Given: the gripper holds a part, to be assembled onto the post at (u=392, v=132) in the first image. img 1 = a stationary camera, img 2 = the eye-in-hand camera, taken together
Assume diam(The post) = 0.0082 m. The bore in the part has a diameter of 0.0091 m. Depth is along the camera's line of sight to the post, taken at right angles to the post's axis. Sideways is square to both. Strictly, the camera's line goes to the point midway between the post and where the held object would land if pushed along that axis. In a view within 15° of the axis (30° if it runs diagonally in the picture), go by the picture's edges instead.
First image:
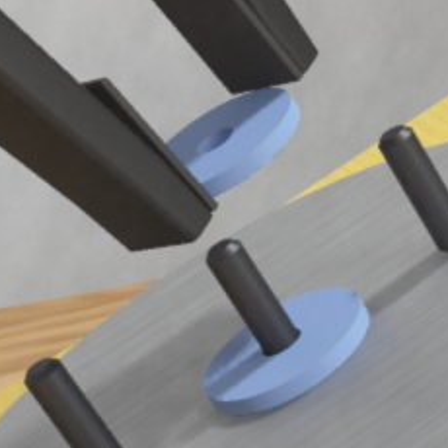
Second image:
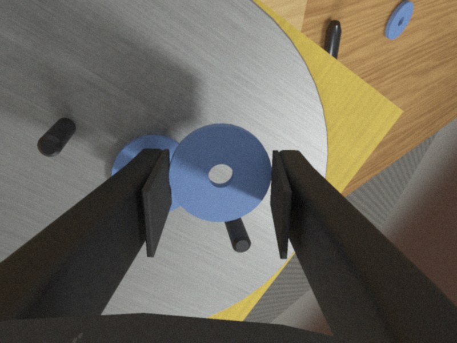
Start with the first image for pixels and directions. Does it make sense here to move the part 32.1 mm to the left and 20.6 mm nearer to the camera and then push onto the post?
No. That move goes the wrong way. Swing the part's tail end 2 degrees to the right and 2 degrees further from the camera, pivoting on its leading end. Move the part 32.1 mm to the right and 20.6 mm nearer to the camera. Then guide it straight on.
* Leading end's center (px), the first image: [225, 155]
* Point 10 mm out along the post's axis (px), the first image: [368, 92]
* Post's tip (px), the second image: [242, 246]
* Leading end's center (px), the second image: [220, 172]
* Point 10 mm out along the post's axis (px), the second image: [247, 259]
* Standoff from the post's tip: 7.2 mm
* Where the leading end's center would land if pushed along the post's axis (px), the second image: [217, 165]
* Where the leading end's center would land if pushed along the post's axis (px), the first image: [242, 183]
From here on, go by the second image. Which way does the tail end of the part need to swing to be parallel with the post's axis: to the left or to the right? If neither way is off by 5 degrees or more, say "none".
none
